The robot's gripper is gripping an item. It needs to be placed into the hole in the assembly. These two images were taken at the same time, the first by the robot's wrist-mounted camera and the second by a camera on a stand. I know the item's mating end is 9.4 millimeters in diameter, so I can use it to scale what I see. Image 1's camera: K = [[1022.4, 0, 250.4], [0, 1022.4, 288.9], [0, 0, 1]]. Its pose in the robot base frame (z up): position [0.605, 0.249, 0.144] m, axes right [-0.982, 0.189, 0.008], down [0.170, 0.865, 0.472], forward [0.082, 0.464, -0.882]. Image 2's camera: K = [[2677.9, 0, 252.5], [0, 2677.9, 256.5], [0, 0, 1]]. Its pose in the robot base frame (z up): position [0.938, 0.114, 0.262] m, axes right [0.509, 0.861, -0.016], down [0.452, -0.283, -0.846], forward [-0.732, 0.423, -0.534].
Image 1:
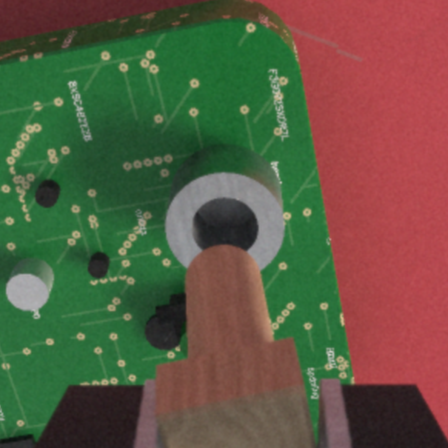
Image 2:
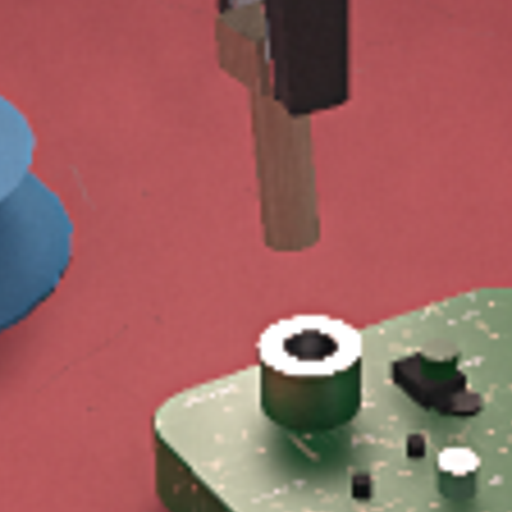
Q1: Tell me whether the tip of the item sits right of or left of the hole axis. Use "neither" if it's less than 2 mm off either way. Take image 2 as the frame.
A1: left
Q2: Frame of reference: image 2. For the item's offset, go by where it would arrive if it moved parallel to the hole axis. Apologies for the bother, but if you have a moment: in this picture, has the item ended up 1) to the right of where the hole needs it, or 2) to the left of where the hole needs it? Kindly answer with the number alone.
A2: 2
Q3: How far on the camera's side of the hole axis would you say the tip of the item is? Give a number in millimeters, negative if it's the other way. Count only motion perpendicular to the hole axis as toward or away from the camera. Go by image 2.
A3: 1
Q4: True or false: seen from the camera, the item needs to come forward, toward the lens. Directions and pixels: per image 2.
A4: False
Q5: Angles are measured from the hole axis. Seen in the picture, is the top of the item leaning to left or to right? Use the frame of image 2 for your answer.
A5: left
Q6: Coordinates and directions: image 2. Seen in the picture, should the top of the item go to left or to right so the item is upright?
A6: right
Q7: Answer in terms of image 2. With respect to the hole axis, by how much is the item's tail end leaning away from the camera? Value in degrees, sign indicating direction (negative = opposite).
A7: 2.3
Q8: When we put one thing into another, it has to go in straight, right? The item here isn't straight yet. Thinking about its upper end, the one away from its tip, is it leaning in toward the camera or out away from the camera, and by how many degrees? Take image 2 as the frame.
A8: Out away from the camera, 2.3 degrees.
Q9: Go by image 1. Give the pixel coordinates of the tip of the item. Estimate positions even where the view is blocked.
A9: (223, 279)
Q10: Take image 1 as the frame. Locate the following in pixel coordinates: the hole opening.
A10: (224, 228)
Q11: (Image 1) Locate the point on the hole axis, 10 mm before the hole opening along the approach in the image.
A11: (223, 259)
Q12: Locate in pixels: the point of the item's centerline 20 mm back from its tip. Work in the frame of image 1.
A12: (232, 357)
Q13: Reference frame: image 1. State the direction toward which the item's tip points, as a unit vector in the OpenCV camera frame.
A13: [-0.07, -0.42, 0.90]
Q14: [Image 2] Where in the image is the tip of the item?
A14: (291, 237)
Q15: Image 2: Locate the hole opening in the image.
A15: (310, 345)
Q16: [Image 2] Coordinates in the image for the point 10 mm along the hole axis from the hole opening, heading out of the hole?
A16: (310, 295)
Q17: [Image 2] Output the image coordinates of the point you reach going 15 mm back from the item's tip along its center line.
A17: (284, 156)
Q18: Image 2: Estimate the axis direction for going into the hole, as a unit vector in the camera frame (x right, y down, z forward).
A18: [0.02, 0.85, 0.53]
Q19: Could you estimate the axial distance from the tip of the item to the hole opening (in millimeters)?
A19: 22
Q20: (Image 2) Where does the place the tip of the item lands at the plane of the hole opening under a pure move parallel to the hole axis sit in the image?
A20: (292, 348)
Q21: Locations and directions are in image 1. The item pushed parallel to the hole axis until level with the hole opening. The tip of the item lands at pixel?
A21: (225, 208)
